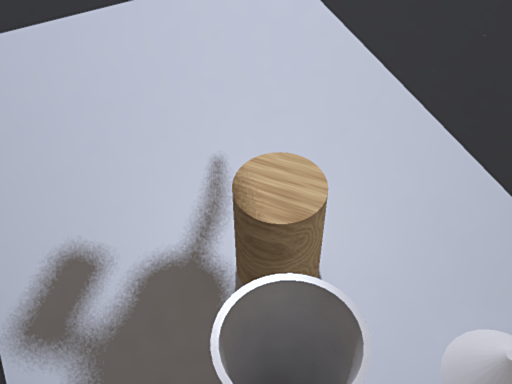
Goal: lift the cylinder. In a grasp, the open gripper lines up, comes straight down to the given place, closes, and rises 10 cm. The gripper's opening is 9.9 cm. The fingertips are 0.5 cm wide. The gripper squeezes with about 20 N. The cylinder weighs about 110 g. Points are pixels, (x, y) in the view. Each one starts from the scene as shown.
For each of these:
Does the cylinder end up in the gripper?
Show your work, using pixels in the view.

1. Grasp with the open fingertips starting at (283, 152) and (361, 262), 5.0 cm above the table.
Way in: clear.
The fingers overlap it by 2.9 cm from their tips.
They meet a corner or a slope.
That's too steep for friction to hold.
Answer: No.

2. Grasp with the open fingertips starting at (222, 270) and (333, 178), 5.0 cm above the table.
Way in: clear.
The fingers overlap it by 2.9 cm from their tips.
Width at the pads: 5.5 cm
Once gripped, the pads press on it about 5° from head-on.
Weight: about 110 g
Center of mass: (278, 228), 0.3 cm horizontally from the middle of where it's gripped
The pads can hold that.
Answer: Yes.

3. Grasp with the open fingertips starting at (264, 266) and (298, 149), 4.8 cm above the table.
Way in: clear.
The fingers overlap it by 3.1 cm from their tips.
Width at the pads: 5.5 cm
Once gripped, the pads press on it head-on.
Weight: about 110 g
Center of mass: (278, 228), 0.1 cm horizontally from the middle of where it's gripped
The pads can hold that.
Answer: Yes.

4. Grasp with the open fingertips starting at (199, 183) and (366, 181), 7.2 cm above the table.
Way in: clear.
The fingers overlap it by 0.7 cm from their tips.
Width at the pads: 5.3 cm
Once gripped, the pads press on it about 20° from head-on.
Weight: about 110 g
Center of mass: (278, 228), 1.0 cm horizontally from the middle of where it's gripped
The pads can hold that.
Answer: Yes.

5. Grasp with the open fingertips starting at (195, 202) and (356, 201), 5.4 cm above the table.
Way in: clear.
The fingers overlap it by 2.5 cm from their tips.
Width at the pads: 5.3 cm
Once gripped, the pads press on it about 15° from head-on.
Weight: about 110 g
Center of mass: (278, 228), 0.9 cm horizontally from the middle of where it's gripped
The pads can hold that.
Answer: Yes.
